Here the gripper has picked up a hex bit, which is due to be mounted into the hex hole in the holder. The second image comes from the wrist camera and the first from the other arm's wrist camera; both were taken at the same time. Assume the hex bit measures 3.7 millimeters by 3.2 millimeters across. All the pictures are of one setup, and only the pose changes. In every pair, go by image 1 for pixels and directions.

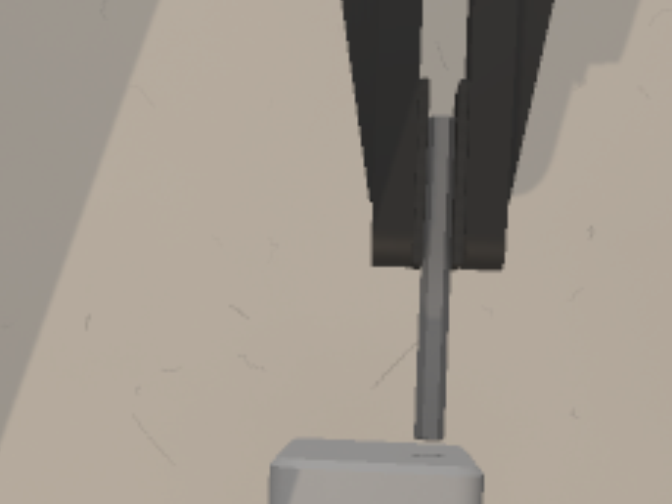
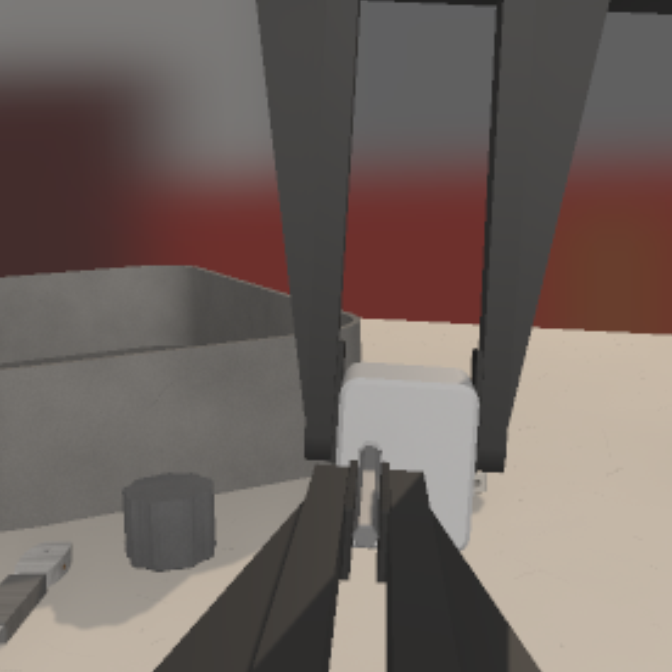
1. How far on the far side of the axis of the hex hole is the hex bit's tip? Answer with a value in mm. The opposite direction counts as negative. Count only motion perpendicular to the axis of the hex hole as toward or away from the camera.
0.0
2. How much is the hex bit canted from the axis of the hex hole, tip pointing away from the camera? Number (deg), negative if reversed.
0
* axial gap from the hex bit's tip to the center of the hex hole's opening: 1.9 mm

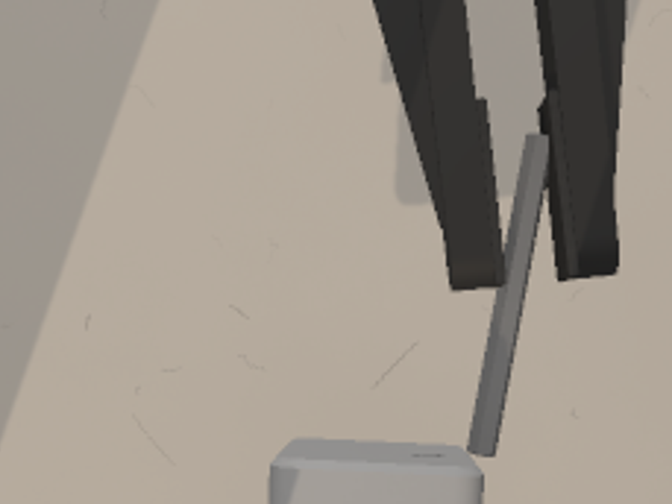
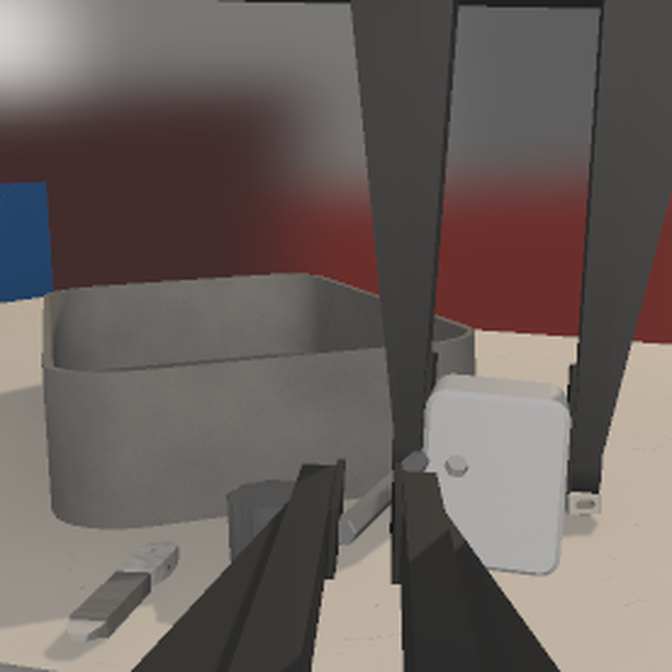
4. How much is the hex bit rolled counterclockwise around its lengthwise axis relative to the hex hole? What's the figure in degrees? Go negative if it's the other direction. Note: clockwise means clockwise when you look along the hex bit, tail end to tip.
9
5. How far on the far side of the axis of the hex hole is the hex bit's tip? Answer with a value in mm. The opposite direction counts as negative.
0.0
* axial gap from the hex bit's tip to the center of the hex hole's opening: 0.4 mm

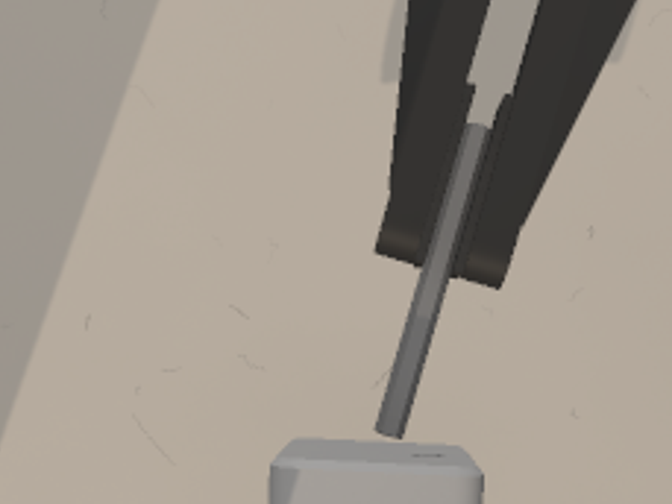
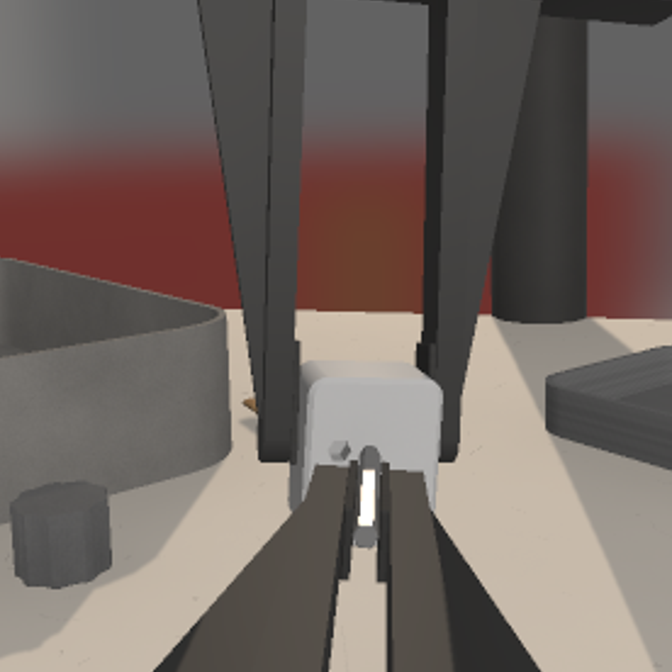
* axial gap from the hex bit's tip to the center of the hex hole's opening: 2.2 mm

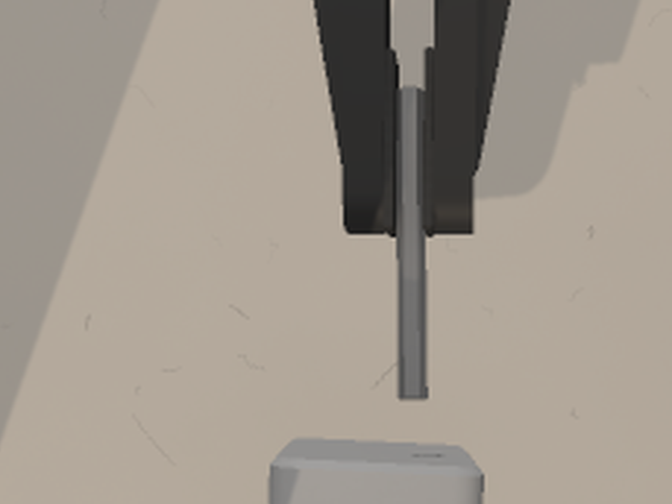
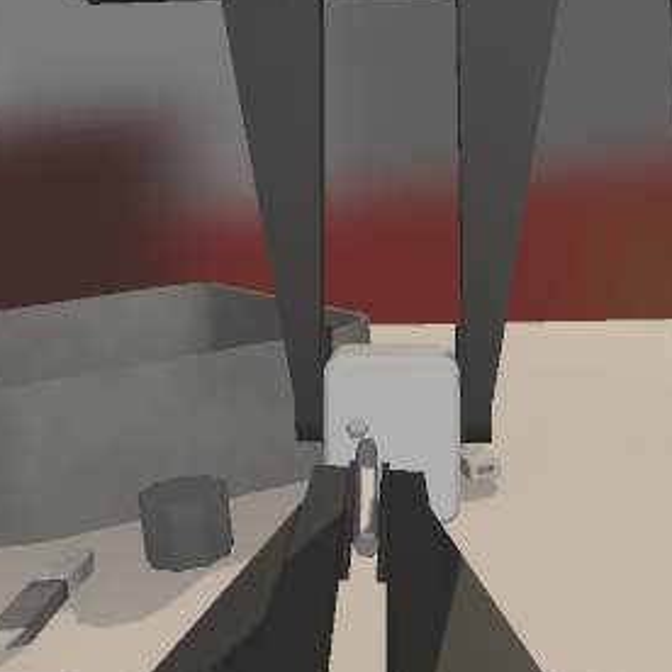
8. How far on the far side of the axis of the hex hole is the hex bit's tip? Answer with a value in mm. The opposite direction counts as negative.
1.6
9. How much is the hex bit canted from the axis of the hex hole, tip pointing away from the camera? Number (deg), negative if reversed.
-5
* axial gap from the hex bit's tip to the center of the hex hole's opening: 6.5 mm
